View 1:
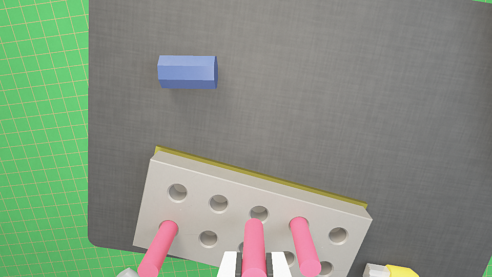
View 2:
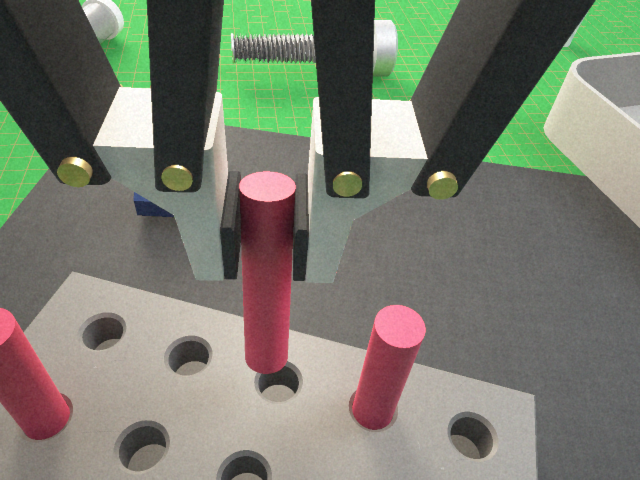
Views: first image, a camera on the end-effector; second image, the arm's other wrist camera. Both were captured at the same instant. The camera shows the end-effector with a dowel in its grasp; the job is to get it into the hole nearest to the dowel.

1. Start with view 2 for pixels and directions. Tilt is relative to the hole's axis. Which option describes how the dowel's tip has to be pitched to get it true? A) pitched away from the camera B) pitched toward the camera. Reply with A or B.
A
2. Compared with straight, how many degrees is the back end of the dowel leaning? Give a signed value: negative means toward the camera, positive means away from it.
+8.5°
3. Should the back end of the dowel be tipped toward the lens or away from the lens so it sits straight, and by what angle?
Toward the lens, 8.5°
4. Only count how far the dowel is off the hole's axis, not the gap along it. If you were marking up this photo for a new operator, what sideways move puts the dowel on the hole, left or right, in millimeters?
Right, 3 mm
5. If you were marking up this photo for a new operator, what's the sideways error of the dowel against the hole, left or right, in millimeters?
Left, 3 mm
